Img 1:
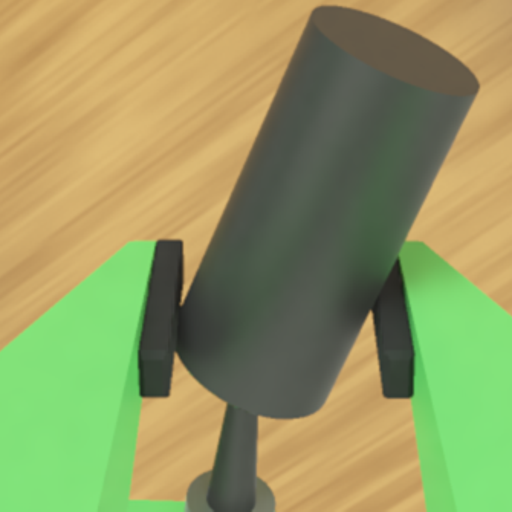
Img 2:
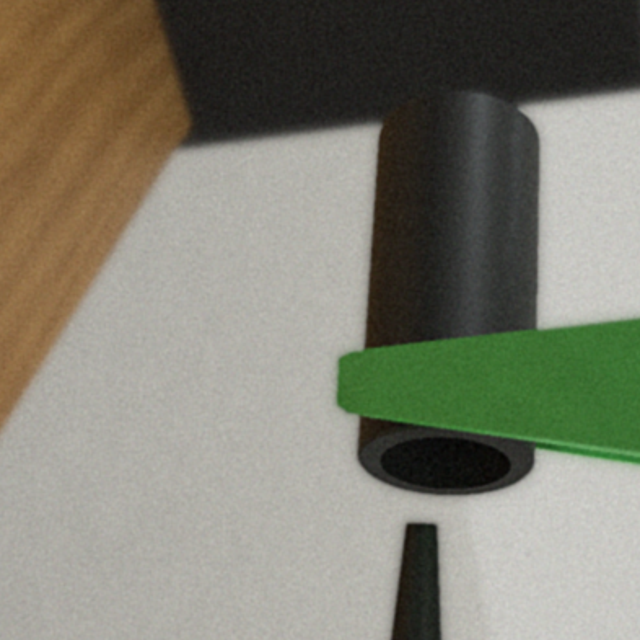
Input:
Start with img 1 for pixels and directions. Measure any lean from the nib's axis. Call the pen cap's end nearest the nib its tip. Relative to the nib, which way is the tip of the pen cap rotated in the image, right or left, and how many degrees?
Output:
Left, 16 degrees
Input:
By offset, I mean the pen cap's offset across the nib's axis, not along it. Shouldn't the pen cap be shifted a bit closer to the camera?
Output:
No
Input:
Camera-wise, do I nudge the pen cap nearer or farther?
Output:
farther
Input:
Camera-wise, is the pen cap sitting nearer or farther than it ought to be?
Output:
nearer
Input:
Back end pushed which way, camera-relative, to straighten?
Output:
Toward the camera.
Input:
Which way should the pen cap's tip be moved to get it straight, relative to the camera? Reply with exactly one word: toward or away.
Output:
away
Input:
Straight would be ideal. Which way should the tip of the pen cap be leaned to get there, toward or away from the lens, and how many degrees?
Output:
Away from the lens, 3°
